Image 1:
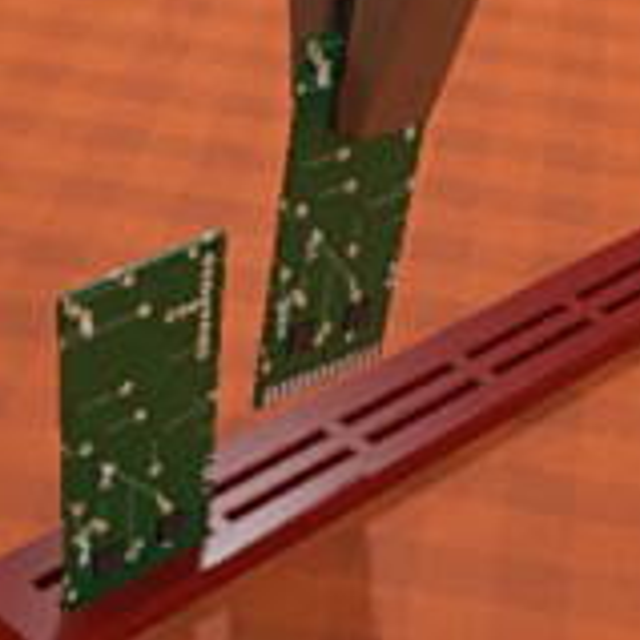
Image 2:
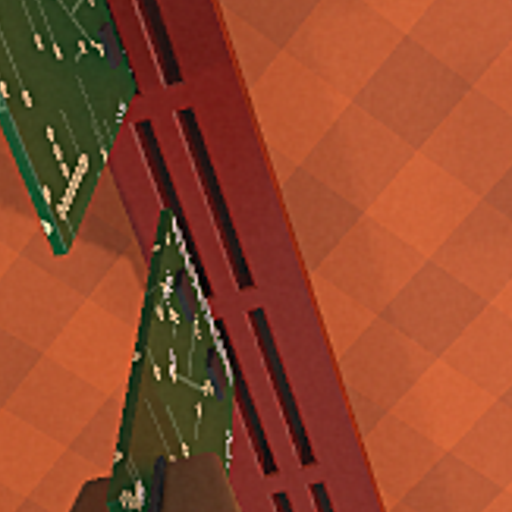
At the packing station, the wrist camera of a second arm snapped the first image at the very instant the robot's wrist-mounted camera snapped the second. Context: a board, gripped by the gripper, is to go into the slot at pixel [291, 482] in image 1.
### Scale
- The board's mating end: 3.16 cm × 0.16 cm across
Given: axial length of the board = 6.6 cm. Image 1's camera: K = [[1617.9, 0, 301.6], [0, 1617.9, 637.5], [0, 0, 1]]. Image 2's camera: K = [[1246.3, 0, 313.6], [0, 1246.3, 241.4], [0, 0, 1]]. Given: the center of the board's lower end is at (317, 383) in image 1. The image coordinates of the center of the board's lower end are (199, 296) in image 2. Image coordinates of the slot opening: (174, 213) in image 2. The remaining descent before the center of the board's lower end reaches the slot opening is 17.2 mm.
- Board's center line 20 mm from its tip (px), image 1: (333, 285)
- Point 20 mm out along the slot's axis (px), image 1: (301, 394)
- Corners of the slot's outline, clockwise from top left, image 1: (221, 514), (347, 445), (358, 452), (232, 522)
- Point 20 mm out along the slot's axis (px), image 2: (161, 266)
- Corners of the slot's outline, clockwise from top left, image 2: (132, 124), (148, 120), (213, 297), (198, 301)
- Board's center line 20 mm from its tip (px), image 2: (191, 370)
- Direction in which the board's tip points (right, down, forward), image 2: [-0.02, -0.48, 0.88]
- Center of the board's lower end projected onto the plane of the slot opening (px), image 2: (207, 249)
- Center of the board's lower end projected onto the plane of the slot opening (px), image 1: (309, 458)

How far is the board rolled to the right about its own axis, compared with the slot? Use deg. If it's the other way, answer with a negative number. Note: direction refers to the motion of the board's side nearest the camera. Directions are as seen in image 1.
-0.6

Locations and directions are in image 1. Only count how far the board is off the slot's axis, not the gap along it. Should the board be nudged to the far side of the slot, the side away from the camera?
No

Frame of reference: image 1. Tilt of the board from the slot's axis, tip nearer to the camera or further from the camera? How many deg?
Nearer, 2.9°

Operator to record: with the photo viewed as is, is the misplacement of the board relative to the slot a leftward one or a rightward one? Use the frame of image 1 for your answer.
Rightward

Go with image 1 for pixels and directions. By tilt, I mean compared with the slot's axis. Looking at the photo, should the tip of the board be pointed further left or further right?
It should be pointed further right.

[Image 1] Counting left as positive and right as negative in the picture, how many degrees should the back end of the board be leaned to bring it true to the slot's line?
2.7°

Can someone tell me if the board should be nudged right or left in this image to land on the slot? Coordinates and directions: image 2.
It should be nudged left.

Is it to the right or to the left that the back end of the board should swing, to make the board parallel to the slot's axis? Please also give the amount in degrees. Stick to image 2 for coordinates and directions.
Left, 1.9°

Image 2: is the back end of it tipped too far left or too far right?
right
